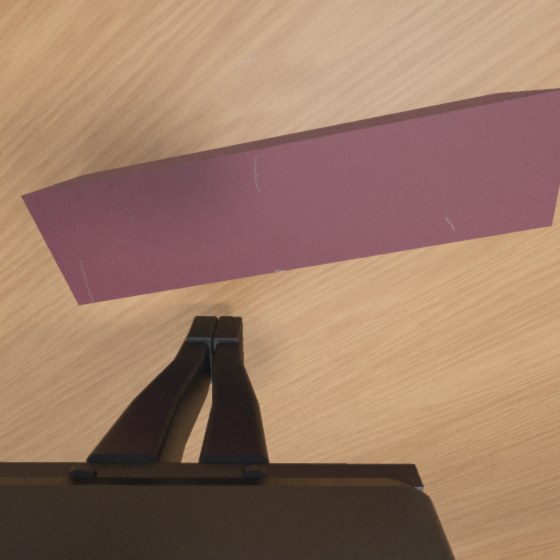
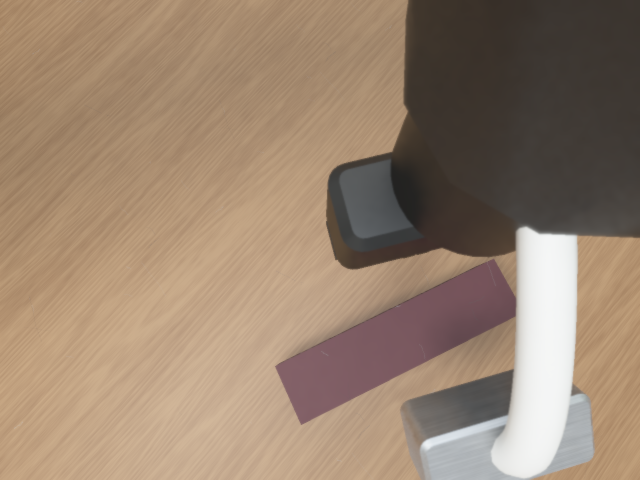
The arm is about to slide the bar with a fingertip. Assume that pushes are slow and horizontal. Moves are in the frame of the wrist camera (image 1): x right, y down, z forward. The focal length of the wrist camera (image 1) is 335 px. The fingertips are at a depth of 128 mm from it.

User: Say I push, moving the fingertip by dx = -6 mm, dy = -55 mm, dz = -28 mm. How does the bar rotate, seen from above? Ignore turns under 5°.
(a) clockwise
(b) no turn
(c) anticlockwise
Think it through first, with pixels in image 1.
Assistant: The push goes from [219, 337] to [184, 170].
In image 1, it goes mostly up.
The center of mass is at [291, 197].
The push's line passes left of the center of mass.
Pushing up, left of the center of mass, turns it clockwise.
Answer: a

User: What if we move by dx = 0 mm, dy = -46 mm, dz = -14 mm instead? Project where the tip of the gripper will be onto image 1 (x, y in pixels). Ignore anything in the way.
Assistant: [212, 209]
